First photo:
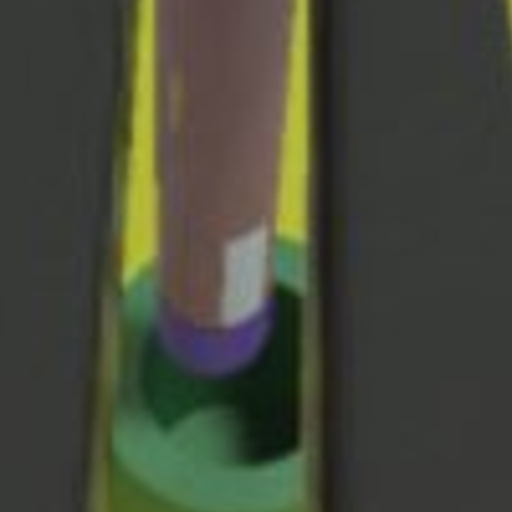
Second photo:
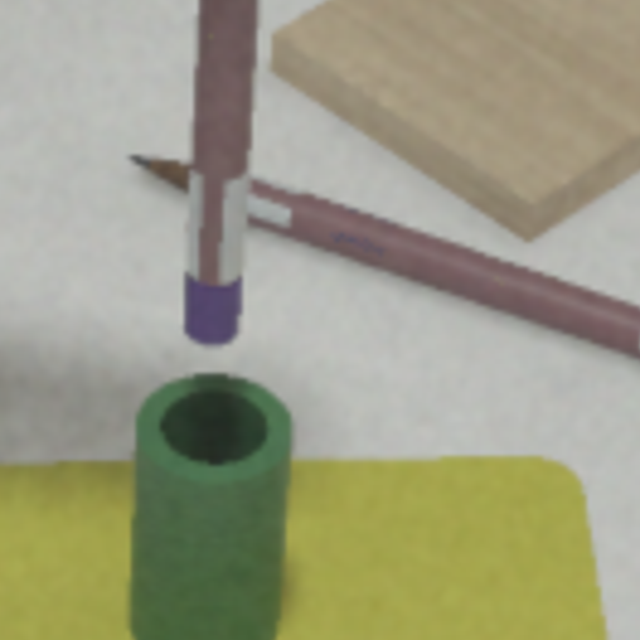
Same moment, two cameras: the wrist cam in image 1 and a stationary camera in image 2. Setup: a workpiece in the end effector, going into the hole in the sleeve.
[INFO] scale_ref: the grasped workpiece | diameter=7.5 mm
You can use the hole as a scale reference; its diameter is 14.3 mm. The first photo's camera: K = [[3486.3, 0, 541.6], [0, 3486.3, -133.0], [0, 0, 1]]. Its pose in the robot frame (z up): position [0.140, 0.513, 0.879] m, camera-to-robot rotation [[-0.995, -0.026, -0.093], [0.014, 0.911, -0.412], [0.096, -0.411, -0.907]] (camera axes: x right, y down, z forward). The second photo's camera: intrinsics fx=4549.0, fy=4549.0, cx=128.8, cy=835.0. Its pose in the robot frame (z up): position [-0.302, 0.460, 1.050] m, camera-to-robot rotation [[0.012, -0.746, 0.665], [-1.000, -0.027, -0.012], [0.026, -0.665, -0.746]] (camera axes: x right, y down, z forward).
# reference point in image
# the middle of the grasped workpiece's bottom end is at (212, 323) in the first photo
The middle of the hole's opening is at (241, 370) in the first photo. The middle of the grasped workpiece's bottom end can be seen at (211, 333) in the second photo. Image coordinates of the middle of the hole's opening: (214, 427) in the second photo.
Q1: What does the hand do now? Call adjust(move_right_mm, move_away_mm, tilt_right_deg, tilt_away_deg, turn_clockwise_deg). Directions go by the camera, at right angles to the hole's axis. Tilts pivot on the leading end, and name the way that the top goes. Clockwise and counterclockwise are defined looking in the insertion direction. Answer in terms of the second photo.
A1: adjust(1.1, -2.1, 0, 0, 0)
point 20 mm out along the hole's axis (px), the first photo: (246, 285)
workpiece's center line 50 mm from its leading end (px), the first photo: (222, 54)
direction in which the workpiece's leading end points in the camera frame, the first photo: [-0.10, 0.41, 0.91]
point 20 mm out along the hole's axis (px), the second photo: (220, 313)
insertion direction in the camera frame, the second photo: [-0.03, 0.66, 0.75]
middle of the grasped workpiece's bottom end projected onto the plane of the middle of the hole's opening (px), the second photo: (206, 415)
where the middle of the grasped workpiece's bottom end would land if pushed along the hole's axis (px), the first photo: (210, 384)

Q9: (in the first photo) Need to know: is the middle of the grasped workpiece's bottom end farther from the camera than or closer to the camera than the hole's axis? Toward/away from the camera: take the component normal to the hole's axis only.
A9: closer

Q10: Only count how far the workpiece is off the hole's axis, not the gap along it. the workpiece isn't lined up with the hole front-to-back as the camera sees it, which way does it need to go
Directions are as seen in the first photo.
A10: back, away from the camera
